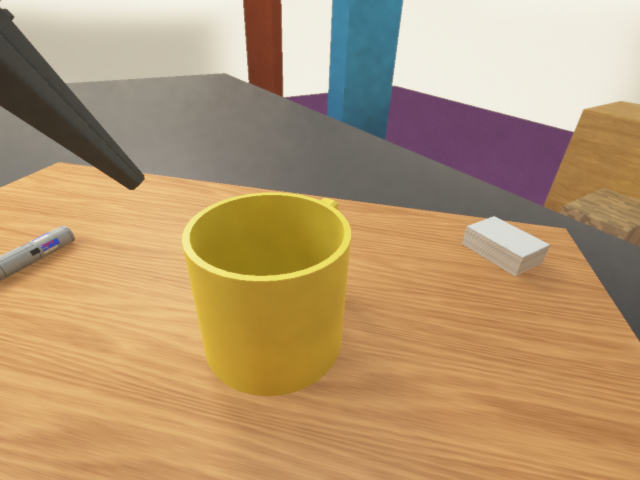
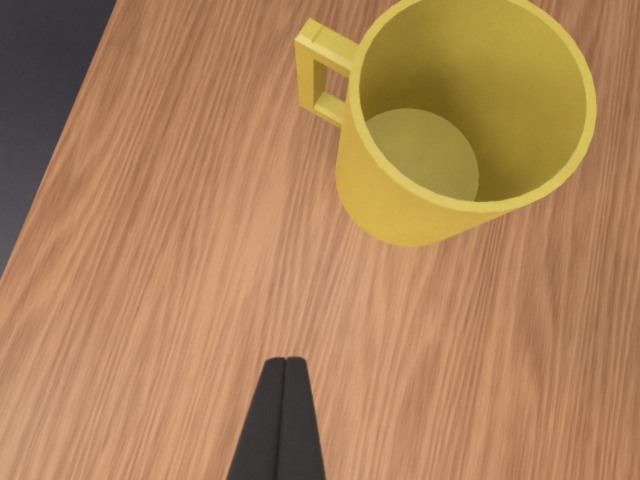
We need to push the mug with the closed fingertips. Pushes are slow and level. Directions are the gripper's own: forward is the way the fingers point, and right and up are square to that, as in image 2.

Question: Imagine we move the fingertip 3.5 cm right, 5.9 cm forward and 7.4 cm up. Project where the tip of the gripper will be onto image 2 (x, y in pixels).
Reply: (375, 91)

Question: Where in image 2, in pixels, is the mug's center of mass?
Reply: (417, 144)

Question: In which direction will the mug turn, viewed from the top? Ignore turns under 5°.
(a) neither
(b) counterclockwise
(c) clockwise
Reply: c

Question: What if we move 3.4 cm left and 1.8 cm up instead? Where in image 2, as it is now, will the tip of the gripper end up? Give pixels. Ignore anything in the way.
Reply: (166, 327)

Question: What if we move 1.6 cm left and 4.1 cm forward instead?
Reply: (255, 287)
